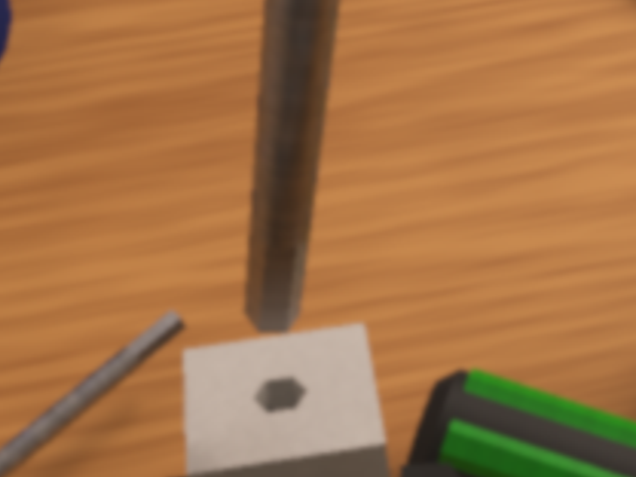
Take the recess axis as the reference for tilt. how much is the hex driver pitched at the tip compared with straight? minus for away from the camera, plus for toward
-15°

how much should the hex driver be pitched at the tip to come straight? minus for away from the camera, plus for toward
+15°

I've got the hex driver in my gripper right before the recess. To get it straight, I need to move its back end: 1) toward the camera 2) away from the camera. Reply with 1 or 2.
2

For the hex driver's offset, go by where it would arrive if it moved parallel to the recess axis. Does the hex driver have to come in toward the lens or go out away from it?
out

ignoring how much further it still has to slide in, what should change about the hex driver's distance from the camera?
make it farther

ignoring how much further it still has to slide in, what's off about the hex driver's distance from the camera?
it's too close

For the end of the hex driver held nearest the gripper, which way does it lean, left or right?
right

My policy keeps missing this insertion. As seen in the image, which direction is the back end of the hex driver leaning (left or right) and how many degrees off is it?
Right, 11 degrees

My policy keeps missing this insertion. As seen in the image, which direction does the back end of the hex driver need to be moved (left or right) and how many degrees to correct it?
Left, 11 degrees

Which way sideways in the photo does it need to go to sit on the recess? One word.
left
